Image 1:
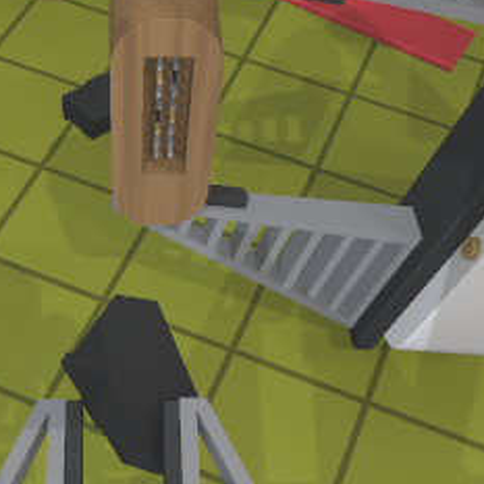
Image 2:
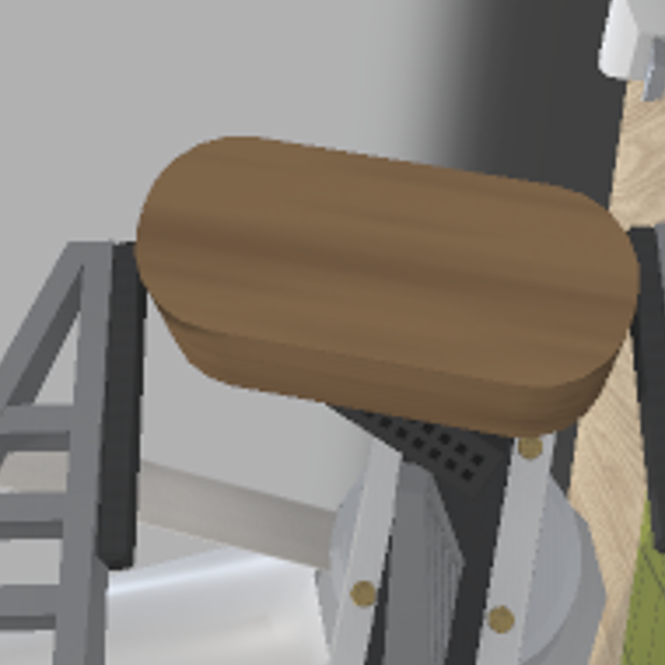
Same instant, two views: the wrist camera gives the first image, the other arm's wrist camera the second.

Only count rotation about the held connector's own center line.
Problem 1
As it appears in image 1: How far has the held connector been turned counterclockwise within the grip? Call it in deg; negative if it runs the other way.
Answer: 24
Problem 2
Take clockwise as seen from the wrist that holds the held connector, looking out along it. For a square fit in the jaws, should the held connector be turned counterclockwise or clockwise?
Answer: clockwise
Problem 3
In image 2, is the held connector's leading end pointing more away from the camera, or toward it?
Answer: toward
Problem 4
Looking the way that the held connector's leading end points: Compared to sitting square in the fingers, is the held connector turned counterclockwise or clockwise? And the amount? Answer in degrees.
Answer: 24° counterclockwise
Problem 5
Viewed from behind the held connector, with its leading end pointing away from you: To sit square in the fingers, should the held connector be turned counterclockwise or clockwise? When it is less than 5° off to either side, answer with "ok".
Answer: clockwise
